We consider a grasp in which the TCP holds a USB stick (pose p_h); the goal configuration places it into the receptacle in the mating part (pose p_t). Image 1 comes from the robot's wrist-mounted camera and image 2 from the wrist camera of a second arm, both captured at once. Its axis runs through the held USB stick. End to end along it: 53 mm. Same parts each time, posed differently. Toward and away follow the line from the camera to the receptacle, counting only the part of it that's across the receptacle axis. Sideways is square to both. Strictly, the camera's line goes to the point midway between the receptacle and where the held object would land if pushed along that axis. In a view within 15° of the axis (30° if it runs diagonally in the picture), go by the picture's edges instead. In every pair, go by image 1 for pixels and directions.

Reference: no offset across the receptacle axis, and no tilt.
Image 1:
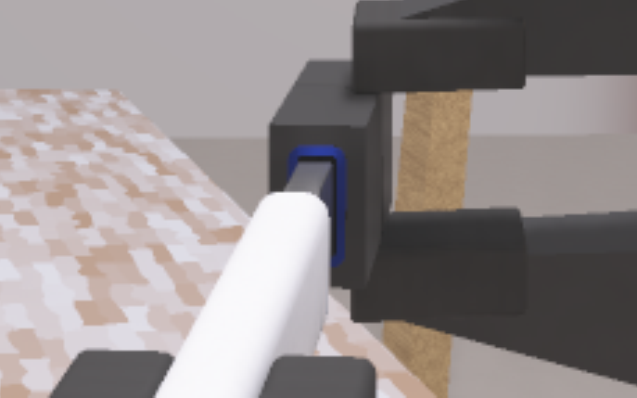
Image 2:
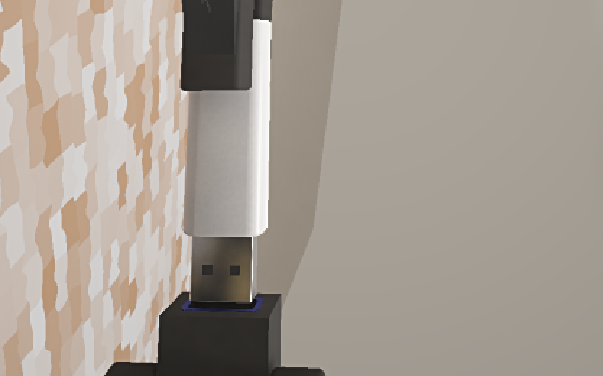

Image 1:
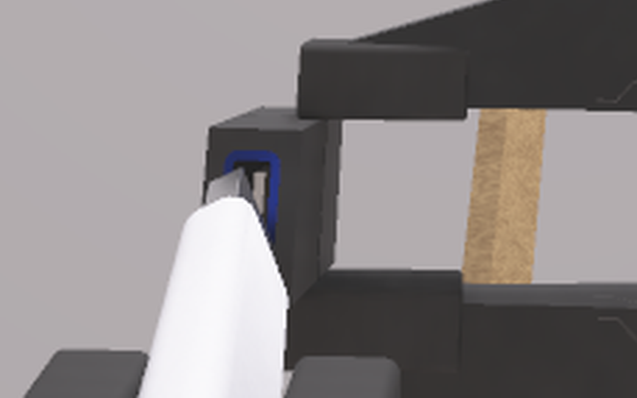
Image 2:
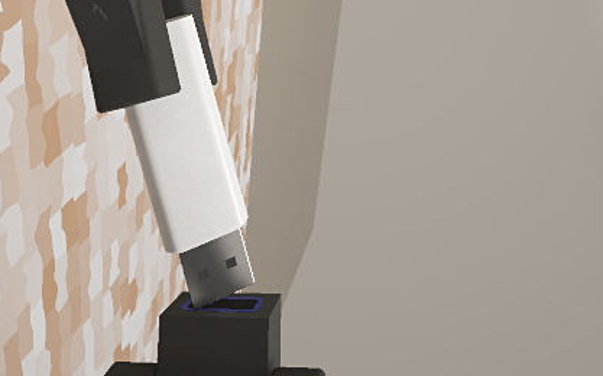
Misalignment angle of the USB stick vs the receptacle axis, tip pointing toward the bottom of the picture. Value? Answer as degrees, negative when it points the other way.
-14

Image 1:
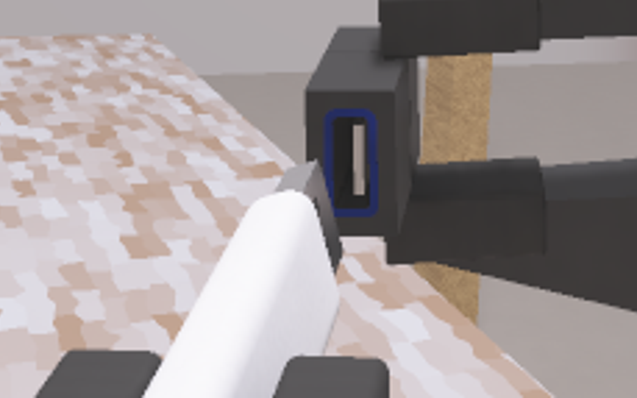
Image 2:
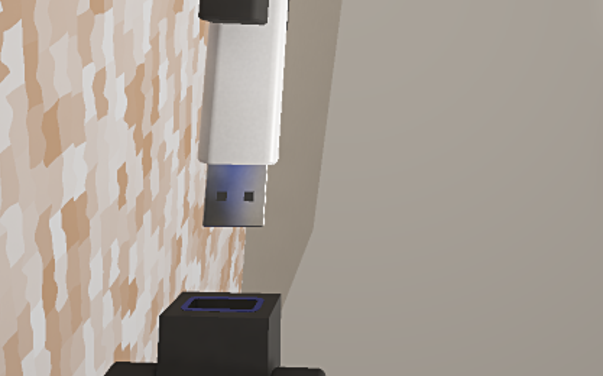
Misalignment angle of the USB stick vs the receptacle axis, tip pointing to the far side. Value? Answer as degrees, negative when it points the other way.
3

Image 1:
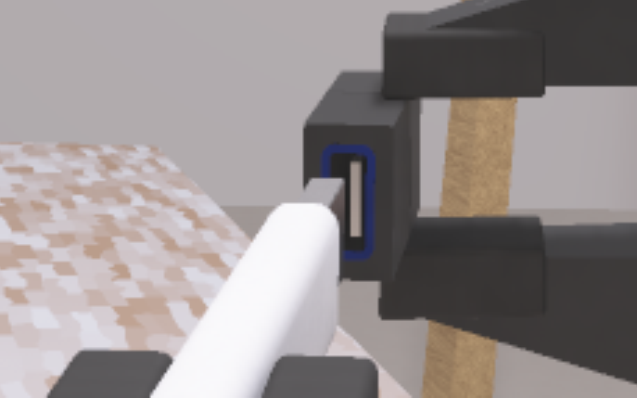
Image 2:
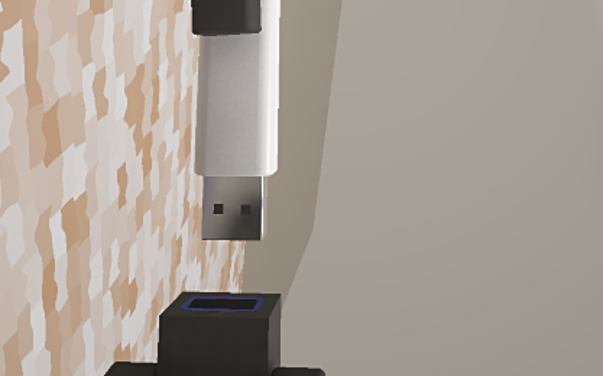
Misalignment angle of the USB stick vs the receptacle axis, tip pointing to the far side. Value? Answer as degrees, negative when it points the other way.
0

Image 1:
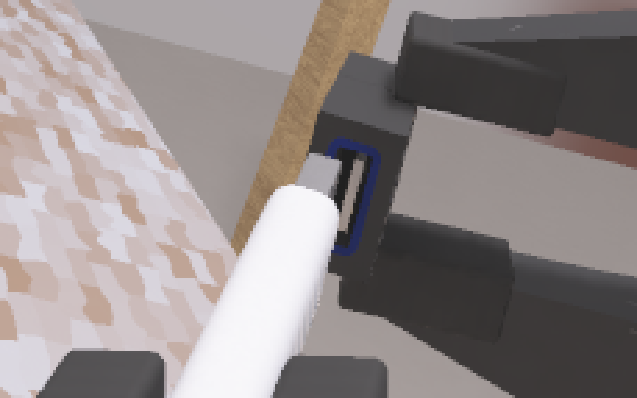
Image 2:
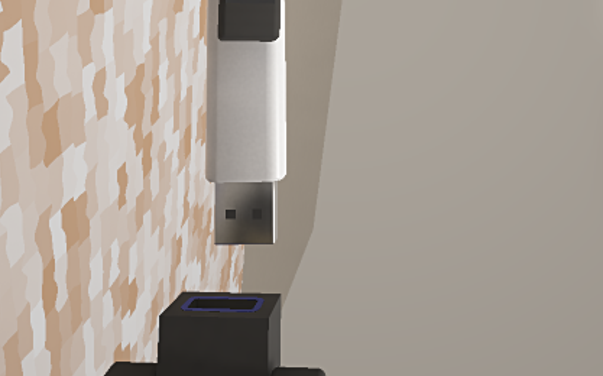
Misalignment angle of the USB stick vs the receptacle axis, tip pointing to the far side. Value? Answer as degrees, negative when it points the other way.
-1
